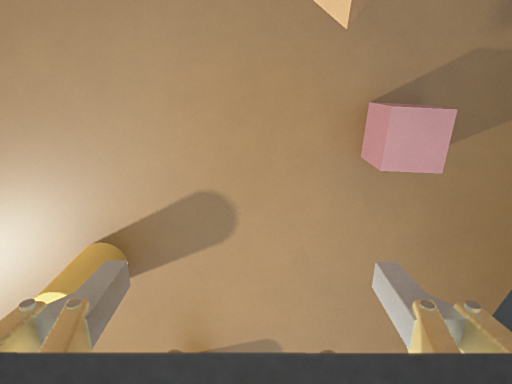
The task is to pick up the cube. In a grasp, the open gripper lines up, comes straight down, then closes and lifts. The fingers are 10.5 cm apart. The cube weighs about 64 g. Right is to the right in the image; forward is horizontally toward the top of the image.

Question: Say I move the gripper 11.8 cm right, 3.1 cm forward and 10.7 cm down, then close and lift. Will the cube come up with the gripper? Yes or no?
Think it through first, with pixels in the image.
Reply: Open fingertips: (344, 151) and (491, 152)
Their height above the table: 2.2 cm
Way in: clear.
The fingers overlap it by 2.0 cm from their tips.
Width at the pads: 4.1 cm
Once gripped, the pads press on it head-on.
Weight: about 64 g
Center of mass: (403, 135), 1.1 cm horizontally from the middle of where it's gripped
The pads can hold that.
Answer: Yes
